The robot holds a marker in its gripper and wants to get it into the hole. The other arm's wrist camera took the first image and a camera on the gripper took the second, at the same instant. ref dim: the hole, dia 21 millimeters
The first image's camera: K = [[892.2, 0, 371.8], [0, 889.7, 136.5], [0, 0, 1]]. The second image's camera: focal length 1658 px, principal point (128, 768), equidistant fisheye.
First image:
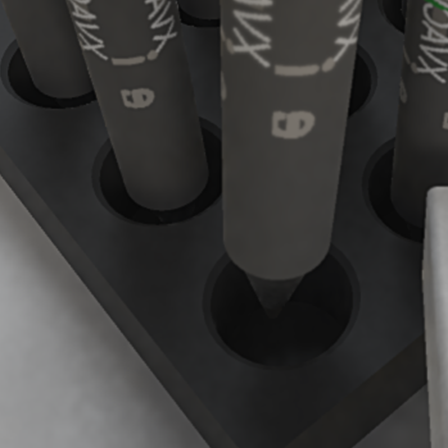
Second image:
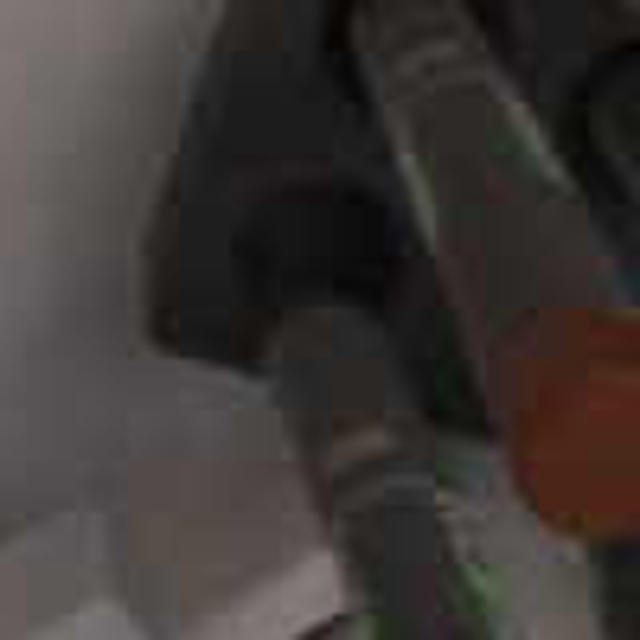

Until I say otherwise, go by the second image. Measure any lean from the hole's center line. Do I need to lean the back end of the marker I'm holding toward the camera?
Yes.

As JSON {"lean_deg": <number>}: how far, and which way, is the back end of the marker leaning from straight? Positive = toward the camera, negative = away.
{"lean_deg": -3}

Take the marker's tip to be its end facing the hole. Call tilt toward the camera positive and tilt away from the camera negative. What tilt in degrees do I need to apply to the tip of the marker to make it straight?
-3°

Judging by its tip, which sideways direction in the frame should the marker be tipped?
Right

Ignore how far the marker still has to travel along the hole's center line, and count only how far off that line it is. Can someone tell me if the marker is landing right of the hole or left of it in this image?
It's landing left of it.

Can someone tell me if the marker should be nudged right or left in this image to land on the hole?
It should be nudged right.
